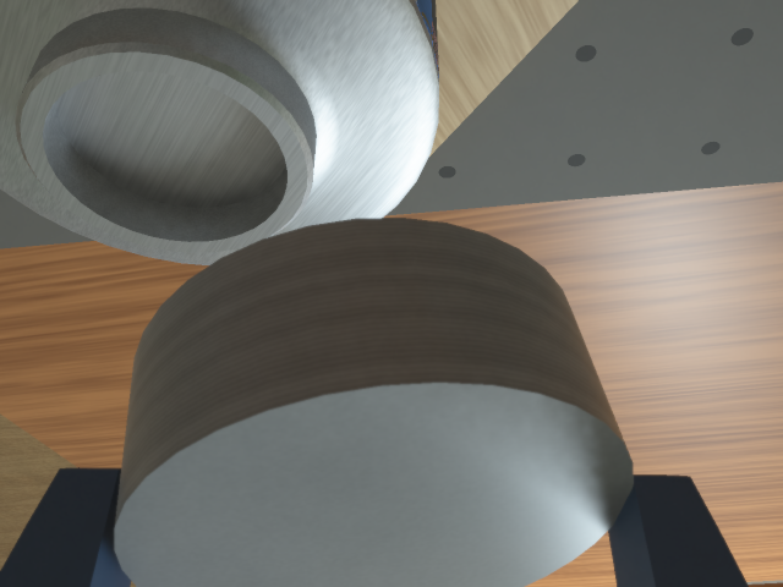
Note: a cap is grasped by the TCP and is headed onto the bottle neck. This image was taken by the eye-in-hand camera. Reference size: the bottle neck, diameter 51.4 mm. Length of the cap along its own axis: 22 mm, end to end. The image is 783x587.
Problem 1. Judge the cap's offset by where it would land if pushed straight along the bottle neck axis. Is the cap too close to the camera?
Yes.
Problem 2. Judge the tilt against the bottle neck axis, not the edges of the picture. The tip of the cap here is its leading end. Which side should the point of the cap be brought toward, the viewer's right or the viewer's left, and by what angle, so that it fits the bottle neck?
The viewer's right, 6°
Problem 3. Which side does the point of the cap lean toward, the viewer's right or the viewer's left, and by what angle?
The viewer's left, 6°
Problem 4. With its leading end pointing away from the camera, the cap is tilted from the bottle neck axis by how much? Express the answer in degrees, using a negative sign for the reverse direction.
9
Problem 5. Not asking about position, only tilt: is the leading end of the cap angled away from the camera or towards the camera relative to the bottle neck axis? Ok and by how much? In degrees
away, 9 degrees
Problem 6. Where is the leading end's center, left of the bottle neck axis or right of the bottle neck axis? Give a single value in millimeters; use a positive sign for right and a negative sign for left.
32.6
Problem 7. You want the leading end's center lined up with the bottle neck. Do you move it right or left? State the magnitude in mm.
left, 32.6 mm
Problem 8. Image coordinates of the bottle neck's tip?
(168, 167)
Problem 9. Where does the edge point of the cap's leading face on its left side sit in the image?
(133, 373)
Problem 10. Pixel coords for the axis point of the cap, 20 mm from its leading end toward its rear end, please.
(381, 522)
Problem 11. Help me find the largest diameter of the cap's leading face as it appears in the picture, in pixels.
443 px
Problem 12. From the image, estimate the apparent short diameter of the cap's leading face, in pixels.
268 px
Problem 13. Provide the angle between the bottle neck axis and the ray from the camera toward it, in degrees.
48 degrees
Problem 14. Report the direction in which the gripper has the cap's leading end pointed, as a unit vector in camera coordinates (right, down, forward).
[-0.14, -0.73, 0.67]
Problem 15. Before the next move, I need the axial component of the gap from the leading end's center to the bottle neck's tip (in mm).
48.3 mm
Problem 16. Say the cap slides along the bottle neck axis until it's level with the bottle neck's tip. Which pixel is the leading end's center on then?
(369, 124)
